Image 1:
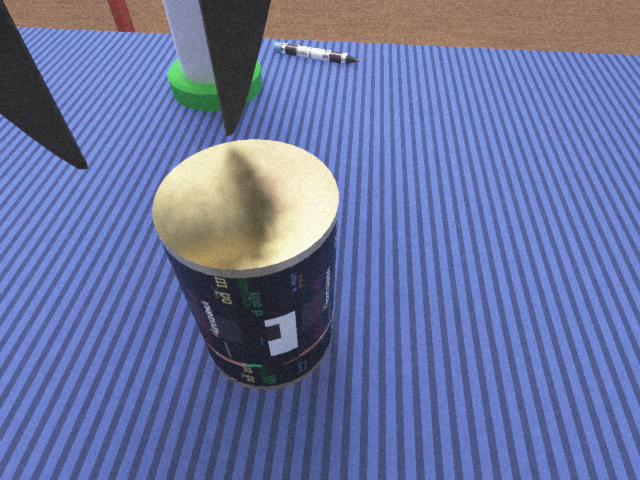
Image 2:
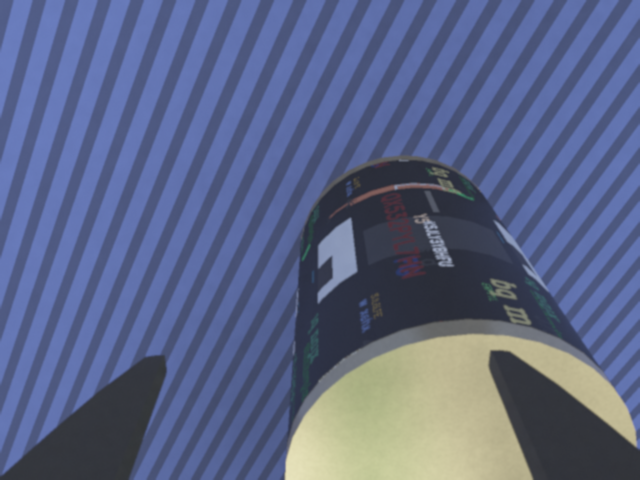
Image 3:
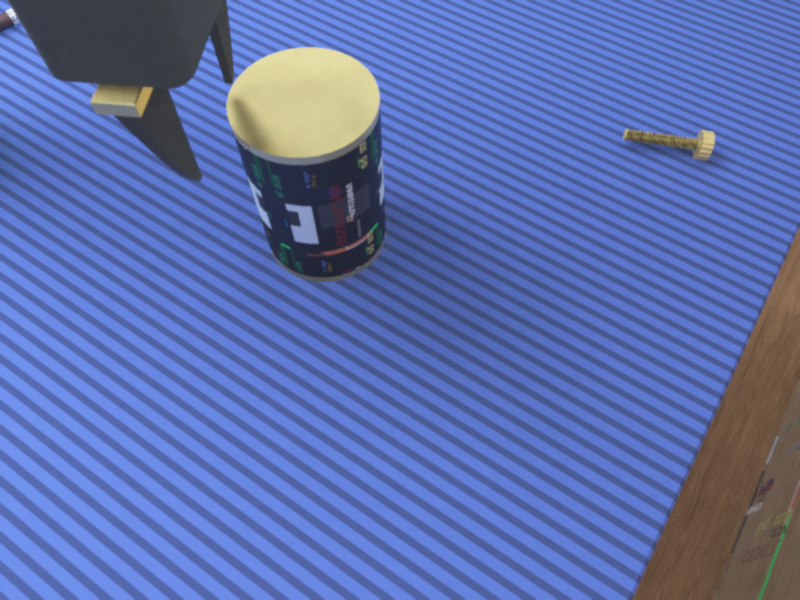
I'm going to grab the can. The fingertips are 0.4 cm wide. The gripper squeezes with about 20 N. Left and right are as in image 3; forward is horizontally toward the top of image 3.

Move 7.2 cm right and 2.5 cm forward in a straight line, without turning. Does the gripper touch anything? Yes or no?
No
